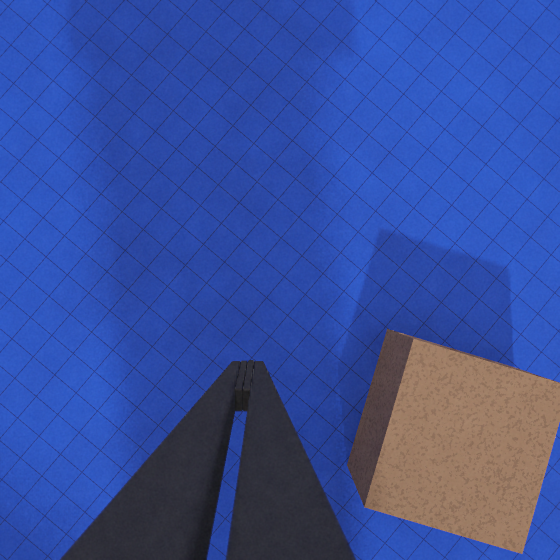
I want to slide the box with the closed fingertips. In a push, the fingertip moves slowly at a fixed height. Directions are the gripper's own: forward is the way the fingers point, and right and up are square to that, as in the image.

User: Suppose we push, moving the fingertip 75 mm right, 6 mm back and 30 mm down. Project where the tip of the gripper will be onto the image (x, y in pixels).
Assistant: (442, 446)

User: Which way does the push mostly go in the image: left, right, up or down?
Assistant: right

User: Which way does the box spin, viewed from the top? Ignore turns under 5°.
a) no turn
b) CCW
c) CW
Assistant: b
